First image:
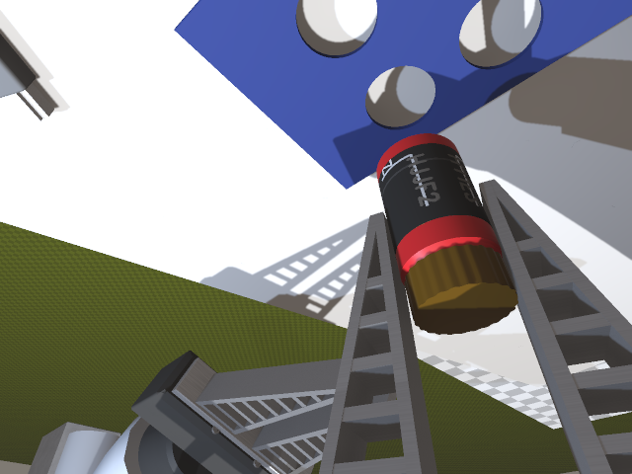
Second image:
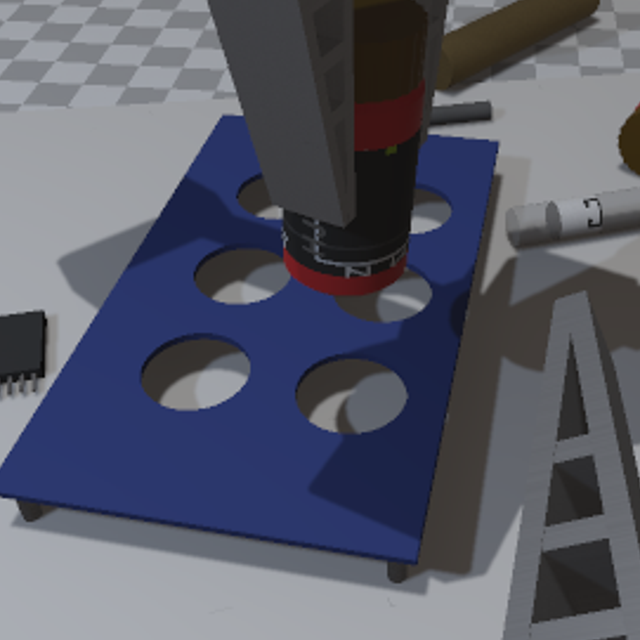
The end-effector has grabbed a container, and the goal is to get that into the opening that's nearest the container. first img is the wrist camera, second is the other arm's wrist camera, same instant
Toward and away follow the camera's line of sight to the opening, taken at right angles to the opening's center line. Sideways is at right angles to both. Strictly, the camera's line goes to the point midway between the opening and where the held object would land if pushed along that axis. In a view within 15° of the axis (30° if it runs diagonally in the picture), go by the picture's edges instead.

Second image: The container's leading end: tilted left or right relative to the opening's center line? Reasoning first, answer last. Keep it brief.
Leading end at (344, 263)
50 mm back along its center line: (354, 65)
If it were straight, that would be at (337, 66)
The difference has a component of 17.1 px right
At about 4.94 px/mm, that's 17.1 / 4.94 = 3.5 mm
Its rear end leans asin(3.5 / 50) = 4° that way, so its leading end points left
Answer: Left
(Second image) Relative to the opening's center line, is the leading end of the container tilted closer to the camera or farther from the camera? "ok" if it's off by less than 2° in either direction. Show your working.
Leading end at (344, 263)
50 mm back along its center line: (354, 65)
If it were straight, that would be at (337, 66)
The difference has a component of 1.6 px farther from the camera
At about 2.3 px/mm, that's 1.6 / 2.3 = 0.7 mm
Its rear end leans asin(0.7 / 50) = 1° that way, so its leading end points closer to the camera
Answer: ok
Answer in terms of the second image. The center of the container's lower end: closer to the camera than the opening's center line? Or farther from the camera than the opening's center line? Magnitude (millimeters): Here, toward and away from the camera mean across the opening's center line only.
Farther, 0.1 mm
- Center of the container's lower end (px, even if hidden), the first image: (416, 163)
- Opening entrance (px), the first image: (400, 99)
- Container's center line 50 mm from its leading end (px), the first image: (453, 277)
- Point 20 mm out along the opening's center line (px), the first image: (407, 126)
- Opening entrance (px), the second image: (351, 391)
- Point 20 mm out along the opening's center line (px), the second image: (349, 337)
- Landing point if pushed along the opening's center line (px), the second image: (349, 391)
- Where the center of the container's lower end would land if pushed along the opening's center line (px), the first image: (399, 99)
